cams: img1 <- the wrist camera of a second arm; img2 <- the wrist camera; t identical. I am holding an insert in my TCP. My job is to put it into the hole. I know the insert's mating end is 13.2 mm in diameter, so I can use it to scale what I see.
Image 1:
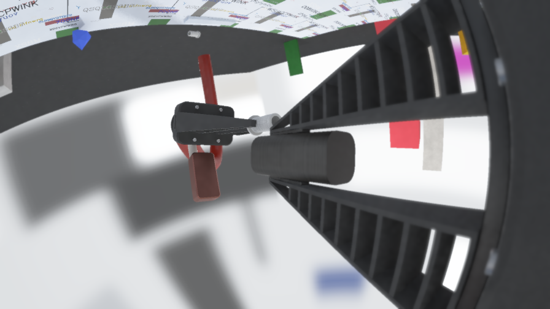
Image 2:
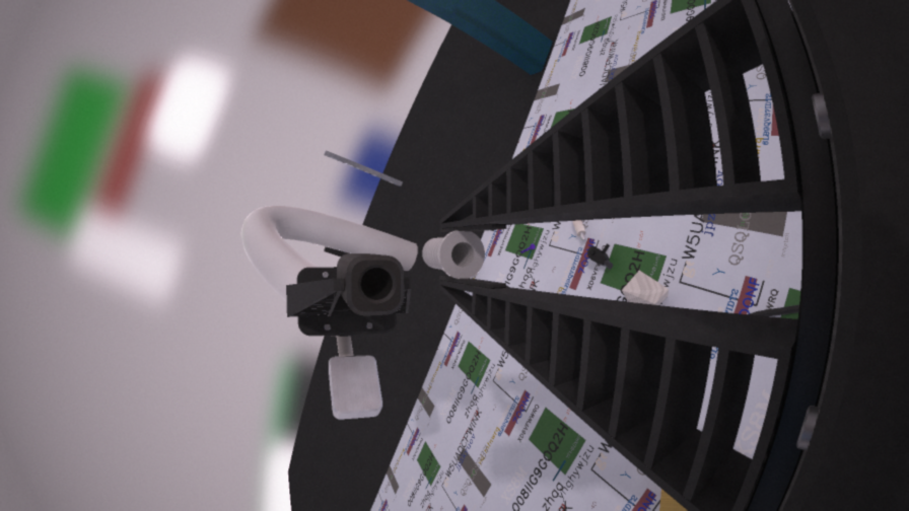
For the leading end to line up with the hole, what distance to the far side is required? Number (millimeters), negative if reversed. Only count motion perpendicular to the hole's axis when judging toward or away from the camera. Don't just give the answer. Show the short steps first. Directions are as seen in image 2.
Image 2: leading end at (436, 253), hole at (377, 284)
Image 1: leading end at (276, 121), hole at (266, 154)
Let g be the gap along the axis, d the offset away from image 2's camera, and s the offset downward in image 2
s ≈ -18.4 mm
In image 2 it looks 16.3 mm out along the axis: 0.21 g + 0.94 d + 0.28 s = 16.3
In image 1 it looks -6.8 mm out along the axis: 0.61 g + 0.18 d + 0.77 s = -6.8
Solving: g = 5.7 mm, d = 21.5 mm
=> -21.5

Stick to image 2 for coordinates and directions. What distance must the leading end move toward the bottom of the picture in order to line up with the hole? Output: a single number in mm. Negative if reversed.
18.4
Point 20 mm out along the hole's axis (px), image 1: (250, 154)
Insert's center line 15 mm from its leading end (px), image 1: (264, 123)
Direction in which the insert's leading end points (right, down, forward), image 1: [0.64, 0.01, -0.77]
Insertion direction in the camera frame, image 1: [0.64, 0.02, -0.77]
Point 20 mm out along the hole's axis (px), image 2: (387, 289)
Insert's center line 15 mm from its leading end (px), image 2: (449, 253)
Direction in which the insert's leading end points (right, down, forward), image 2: [-0.38, -0.02, 0.92]
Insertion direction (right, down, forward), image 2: [-0.39, -0.02, 0.92]
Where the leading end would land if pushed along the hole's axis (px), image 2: (432, 253)
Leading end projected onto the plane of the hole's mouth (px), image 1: (281, 120)

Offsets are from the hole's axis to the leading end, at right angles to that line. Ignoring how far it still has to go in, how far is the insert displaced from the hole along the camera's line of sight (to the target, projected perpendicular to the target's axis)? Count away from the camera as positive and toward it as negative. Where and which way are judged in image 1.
+16.1 mm

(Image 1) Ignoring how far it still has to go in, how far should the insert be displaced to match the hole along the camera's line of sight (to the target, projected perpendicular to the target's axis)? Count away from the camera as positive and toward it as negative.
-16.1 mm
